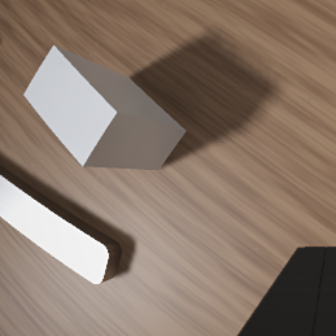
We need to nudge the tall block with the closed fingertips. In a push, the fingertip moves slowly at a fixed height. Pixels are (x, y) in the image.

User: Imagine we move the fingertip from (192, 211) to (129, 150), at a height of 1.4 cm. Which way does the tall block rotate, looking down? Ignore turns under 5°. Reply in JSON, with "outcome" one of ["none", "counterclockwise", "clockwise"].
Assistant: {"outcome": "clockwise"}
